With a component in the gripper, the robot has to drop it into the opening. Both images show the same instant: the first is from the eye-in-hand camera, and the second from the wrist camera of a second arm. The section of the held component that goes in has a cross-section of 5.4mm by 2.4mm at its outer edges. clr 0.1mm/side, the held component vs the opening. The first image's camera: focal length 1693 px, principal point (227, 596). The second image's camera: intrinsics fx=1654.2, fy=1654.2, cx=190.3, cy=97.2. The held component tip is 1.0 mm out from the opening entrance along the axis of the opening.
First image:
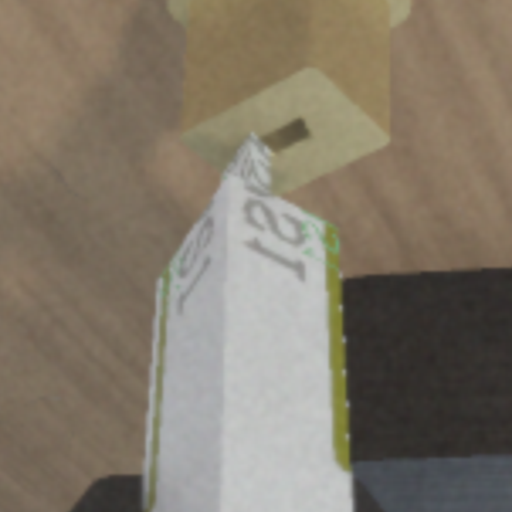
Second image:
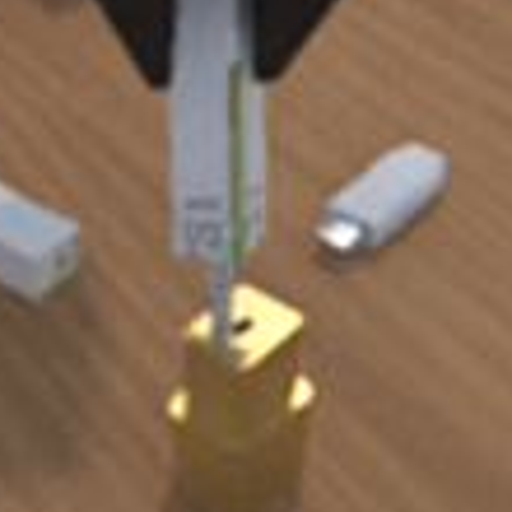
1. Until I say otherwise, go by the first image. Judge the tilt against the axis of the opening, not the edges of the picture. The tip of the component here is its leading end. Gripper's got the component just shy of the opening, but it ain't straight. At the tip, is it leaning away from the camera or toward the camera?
Away
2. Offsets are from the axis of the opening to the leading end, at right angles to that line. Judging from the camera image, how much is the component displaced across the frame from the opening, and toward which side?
3.3 mm toward the left
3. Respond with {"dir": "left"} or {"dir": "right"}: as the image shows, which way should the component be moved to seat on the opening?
{"dir": "right"}
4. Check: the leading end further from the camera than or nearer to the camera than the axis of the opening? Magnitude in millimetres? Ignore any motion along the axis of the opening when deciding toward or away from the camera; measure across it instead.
Further, 1.8 mm
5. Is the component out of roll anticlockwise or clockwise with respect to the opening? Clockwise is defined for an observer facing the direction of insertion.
Anticlockwise
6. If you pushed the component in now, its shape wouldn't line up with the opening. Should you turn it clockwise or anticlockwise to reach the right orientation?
Turn it clockwise.
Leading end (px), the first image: (247, 159)
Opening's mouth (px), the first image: (284, 139)
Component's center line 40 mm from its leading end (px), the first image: (244, 450)
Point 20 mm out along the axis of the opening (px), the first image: (279, 323)
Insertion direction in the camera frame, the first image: [0.04, -0.91, 0.42]
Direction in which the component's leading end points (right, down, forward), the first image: [0.01, -0.73, 0.69]
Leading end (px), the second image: (223, 332)
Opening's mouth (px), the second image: (242, 326)
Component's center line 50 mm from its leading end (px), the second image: (215, 21)
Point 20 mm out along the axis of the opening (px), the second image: (244, 228)
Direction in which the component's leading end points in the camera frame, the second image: [0.03, 0.96, 0.29]
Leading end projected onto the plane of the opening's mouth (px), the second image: (223, 337)
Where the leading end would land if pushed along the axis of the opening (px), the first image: (247, 150)
